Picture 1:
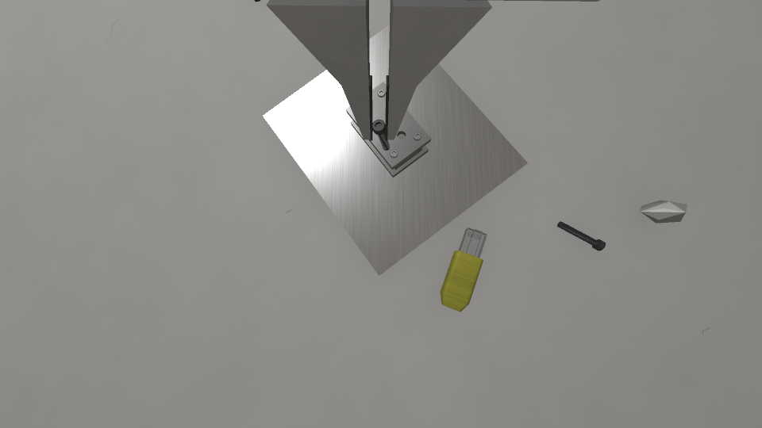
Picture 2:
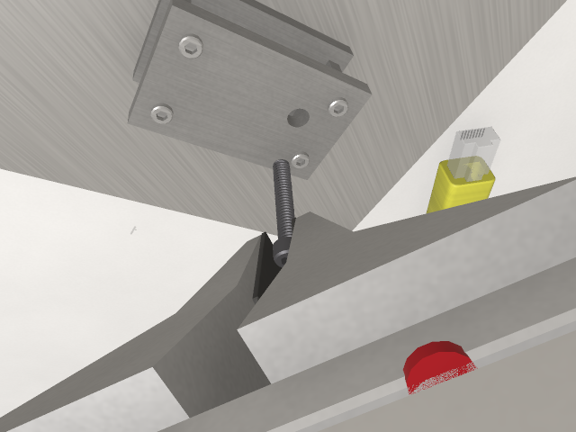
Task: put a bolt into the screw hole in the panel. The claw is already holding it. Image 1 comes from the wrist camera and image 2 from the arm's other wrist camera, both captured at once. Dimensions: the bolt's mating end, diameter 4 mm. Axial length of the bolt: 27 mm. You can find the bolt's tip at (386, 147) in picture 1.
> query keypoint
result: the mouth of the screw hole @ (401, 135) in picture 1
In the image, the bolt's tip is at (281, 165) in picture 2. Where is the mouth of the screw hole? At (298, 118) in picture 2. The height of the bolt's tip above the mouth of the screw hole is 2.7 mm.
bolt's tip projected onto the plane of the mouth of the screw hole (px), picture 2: (279, 157)
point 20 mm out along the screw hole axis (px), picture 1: (401, 118)
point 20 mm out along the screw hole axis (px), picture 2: (315, 181)
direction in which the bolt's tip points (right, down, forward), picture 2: [-0.07, -0.77, 0.64]
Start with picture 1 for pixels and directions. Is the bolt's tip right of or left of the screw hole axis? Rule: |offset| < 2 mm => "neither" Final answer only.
left
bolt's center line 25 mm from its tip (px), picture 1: (379, 127)
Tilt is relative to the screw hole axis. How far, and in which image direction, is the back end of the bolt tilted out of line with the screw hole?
5° to the left
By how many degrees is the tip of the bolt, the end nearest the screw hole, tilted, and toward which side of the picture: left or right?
5° to the right
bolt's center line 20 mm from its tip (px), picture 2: (287, 233)
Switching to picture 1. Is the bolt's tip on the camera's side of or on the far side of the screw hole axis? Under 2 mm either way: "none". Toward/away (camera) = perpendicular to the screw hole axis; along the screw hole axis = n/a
camera's side
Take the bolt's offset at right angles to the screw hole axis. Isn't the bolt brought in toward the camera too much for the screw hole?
Yes
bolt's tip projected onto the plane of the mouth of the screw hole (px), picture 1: (386, 149)
